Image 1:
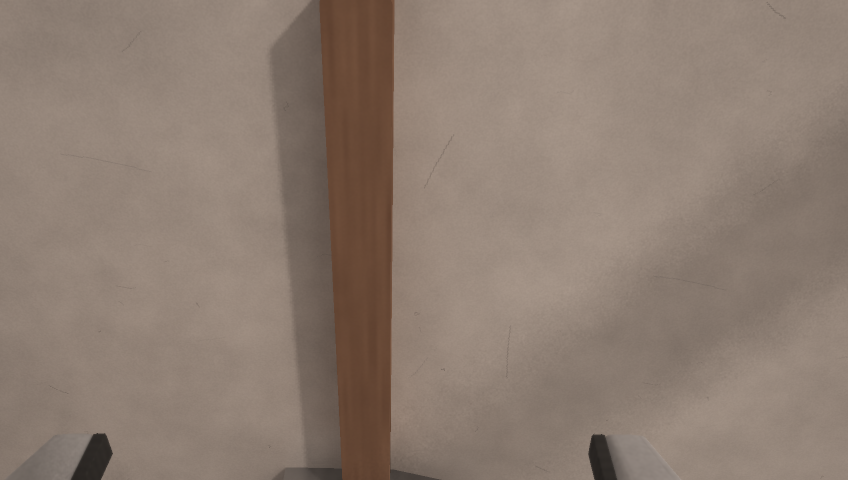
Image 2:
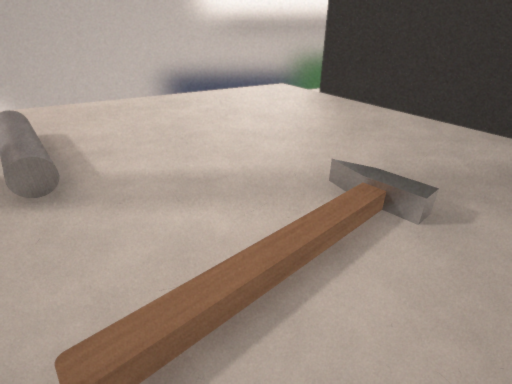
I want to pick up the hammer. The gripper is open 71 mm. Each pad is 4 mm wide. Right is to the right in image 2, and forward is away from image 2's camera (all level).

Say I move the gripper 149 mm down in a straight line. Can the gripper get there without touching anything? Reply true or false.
false
